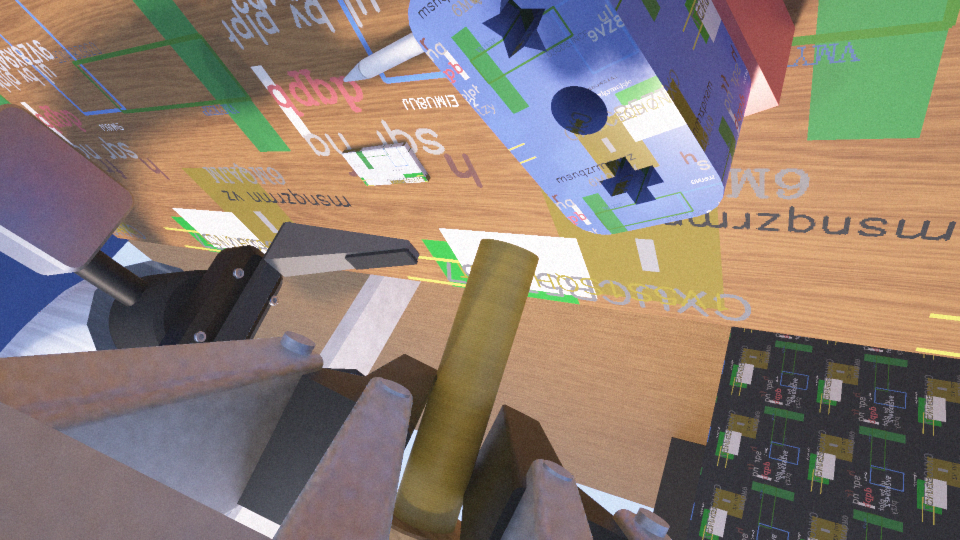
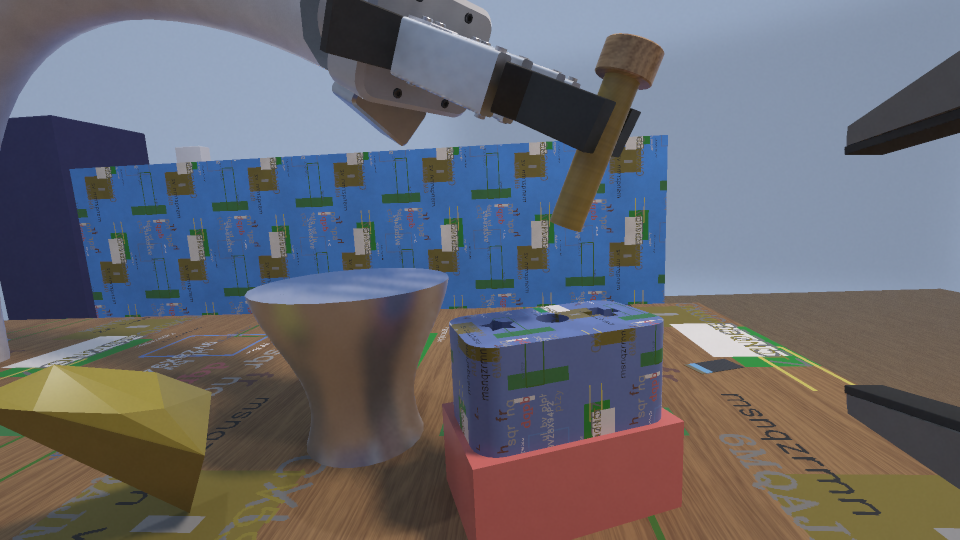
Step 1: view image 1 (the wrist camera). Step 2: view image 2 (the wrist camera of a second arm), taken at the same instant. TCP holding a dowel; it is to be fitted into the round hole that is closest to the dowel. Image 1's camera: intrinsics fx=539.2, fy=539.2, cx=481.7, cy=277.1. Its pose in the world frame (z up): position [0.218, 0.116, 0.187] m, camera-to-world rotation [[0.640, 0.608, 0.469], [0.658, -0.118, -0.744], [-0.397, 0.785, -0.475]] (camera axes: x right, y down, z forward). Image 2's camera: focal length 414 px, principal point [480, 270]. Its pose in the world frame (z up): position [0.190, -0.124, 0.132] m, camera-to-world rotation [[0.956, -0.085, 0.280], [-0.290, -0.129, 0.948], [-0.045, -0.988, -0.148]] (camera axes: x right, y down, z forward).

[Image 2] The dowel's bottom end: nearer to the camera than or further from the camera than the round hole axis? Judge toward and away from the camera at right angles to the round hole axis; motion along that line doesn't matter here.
Nearer

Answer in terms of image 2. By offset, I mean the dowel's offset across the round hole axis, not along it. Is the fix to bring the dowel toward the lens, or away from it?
Away from the lens, 3.7 mm.

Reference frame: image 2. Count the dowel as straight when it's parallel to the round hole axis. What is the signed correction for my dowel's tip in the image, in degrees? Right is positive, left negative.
21.8°

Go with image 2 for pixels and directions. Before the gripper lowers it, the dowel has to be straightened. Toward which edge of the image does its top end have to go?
Left

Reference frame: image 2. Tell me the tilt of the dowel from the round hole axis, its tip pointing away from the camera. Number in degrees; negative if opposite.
2.7

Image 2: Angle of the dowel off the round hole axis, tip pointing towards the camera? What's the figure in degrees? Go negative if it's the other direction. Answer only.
-2.7

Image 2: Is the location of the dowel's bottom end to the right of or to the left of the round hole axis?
Right

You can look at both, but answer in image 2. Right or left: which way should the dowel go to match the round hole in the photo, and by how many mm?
Left, 6.1 mm
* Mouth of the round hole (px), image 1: [578, 111]
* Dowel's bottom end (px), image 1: [509, 249]
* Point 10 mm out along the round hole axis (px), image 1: [565, 138]
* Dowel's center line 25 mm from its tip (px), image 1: [474, 358]
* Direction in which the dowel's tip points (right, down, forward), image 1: [0.31, -0.94, 0.14]
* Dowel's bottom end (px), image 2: [565, 226]
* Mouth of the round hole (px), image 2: [552, 318]
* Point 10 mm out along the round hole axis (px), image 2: [551, 296]
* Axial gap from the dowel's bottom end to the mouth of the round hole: 40.6 mm
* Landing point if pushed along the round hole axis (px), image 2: [566, 320]
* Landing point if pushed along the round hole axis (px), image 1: [568, 130]

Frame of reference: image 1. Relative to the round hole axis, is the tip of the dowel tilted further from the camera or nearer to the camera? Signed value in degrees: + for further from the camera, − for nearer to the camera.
-20.4

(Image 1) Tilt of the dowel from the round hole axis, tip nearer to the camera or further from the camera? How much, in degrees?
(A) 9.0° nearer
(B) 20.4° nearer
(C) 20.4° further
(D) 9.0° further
B
